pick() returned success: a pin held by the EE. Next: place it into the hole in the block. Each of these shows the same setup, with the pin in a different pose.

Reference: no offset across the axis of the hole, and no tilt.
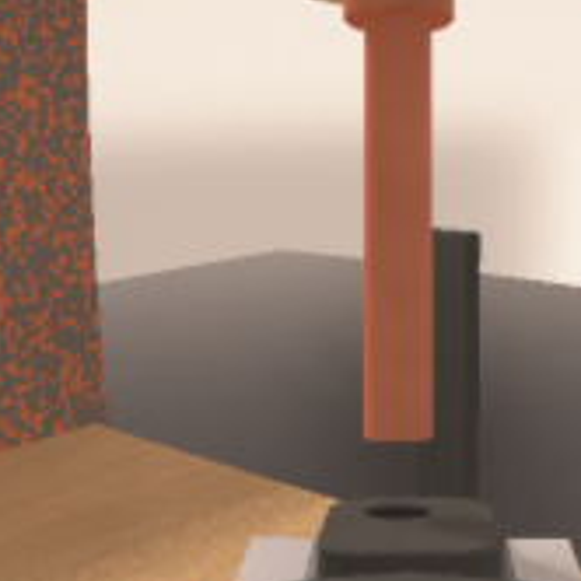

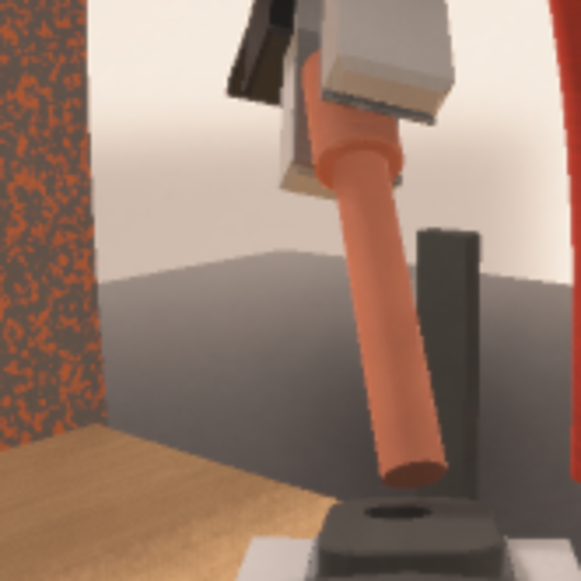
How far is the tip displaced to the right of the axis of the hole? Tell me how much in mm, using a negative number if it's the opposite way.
2
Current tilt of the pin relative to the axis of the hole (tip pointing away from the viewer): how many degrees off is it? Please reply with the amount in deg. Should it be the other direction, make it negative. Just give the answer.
-33.5
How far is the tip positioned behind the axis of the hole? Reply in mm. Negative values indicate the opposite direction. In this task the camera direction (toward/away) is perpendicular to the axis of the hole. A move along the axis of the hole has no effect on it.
4
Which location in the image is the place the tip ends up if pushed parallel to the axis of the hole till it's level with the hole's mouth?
(414, 504)
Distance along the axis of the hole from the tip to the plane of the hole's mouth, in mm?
4 mm

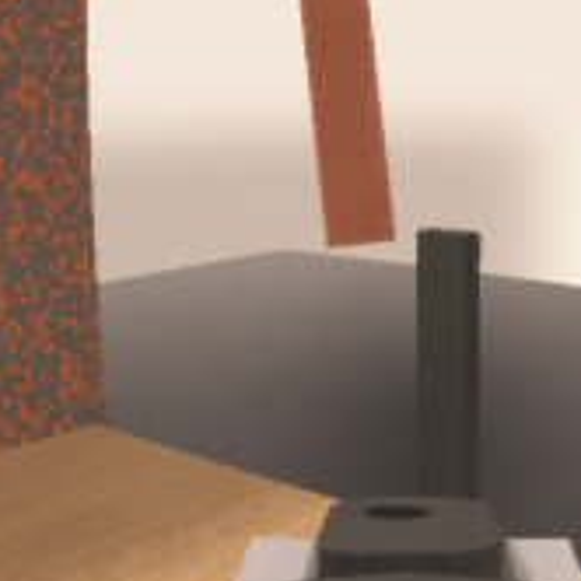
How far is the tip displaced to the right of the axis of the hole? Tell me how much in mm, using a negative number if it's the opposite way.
-4
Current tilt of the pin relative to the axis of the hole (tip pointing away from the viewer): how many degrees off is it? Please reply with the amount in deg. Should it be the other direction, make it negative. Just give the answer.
3.1
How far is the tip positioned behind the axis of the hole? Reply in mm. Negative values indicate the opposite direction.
-2
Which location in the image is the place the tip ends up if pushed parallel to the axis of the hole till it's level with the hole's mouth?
(361, 515)
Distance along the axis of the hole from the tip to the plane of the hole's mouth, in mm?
30 mm

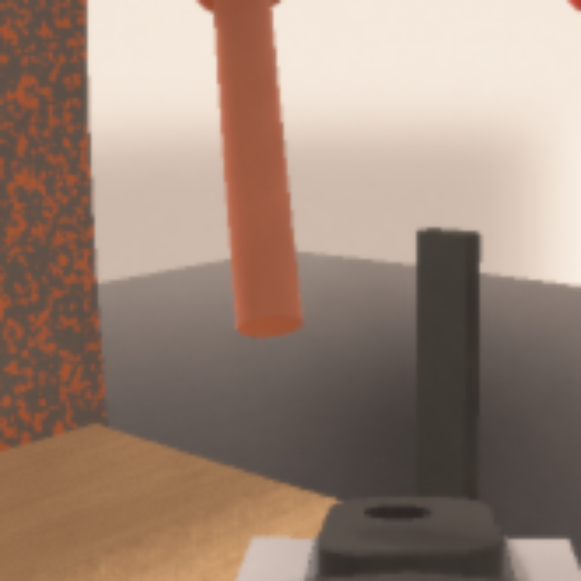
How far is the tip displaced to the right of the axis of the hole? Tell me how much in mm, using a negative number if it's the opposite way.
-15
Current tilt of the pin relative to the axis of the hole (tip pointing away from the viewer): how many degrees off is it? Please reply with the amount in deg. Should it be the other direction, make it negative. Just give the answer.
-19.8
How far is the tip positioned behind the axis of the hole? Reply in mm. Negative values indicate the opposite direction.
5
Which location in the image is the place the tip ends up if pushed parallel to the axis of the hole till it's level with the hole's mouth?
(272, 505)
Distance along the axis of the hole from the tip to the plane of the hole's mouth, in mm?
21 mm
